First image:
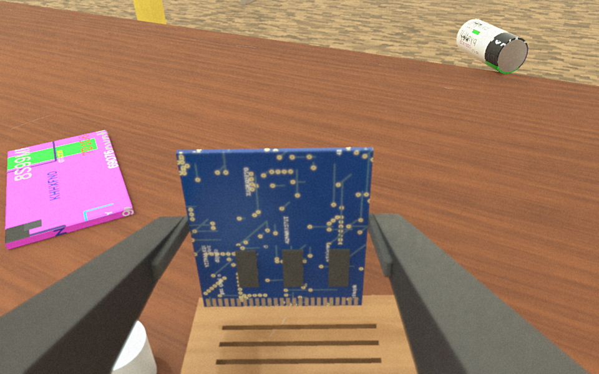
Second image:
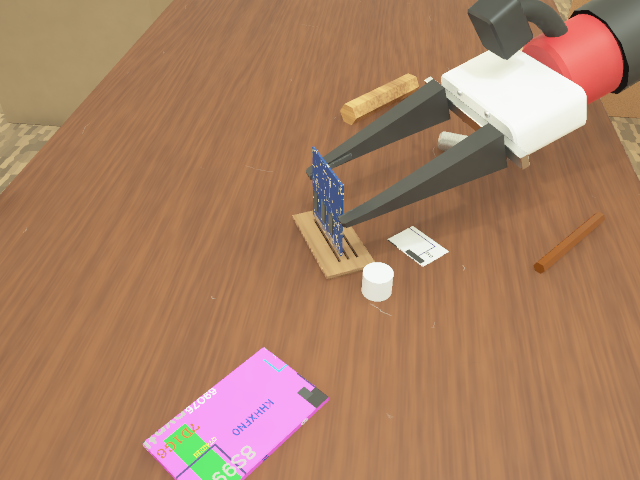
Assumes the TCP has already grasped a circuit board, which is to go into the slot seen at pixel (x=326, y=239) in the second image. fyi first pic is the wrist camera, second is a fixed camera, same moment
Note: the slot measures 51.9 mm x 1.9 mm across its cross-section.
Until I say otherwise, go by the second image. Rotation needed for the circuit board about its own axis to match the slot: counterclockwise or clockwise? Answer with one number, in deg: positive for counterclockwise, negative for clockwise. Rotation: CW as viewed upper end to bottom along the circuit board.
-1
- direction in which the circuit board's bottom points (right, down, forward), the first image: [0.02, 0.83, 0.56]
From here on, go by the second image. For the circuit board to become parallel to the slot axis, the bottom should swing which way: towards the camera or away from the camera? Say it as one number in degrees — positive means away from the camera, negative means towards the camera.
1
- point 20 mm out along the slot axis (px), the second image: [326, 218]
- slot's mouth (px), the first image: [299, 326]
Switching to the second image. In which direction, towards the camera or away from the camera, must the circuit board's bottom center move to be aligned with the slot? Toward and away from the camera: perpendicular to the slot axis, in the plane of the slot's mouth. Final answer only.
away
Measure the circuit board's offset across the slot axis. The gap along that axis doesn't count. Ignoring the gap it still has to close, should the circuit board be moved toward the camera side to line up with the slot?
No
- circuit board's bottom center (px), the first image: [282, 304]
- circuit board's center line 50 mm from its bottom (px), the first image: [275, 177]
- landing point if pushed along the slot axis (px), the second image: [327, 244]
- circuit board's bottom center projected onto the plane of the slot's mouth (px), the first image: [284, 323]
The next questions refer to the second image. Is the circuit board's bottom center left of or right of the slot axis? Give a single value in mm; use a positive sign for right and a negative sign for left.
0.3
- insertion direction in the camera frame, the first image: [0.04, 0.83, 0.56]
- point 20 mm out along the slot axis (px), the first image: [296, 284]
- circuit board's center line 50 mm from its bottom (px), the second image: [327, 176]
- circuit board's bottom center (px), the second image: [327, 234]
